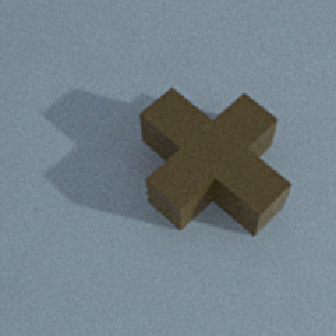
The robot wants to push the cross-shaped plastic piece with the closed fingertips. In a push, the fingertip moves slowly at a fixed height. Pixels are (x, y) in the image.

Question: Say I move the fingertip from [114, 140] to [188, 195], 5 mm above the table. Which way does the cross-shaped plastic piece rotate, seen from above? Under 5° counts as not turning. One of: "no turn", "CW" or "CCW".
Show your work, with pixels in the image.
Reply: In the image, it goes mostly right.
The center of mass is at [212, 161]. Projected to the push's height, it's at [212, 168].
The push's line passes below the center of mass.
Pushing right, below the center of mass, turns it counterclockwise.
Answer: CCW
